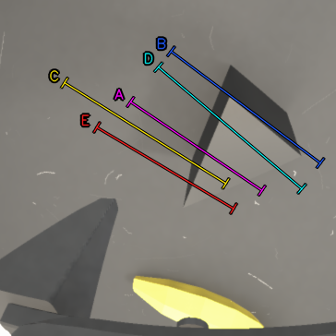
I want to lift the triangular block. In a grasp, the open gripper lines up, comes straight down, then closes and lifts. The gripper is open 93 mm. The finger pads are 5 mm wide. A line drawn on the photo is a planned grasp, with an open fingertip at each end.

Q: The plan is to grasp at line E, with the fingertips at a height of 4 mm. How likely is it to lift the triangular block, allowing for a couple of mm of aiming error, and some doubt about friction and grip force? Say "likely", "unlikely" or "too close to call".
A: unlikely
